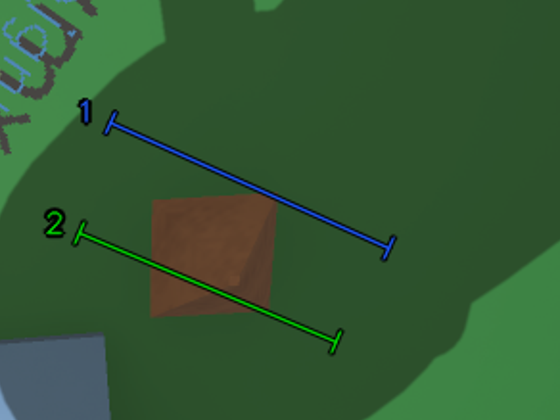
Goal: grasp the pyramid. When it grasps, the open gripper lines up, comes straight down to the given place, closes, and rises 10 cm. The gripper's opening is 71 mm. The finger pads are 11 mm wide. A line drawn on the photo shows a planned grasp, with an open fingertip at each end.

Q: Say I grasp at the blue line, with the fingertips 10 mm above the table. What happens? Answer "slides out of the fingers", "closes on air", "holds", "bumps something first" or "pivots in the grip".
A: closes on air
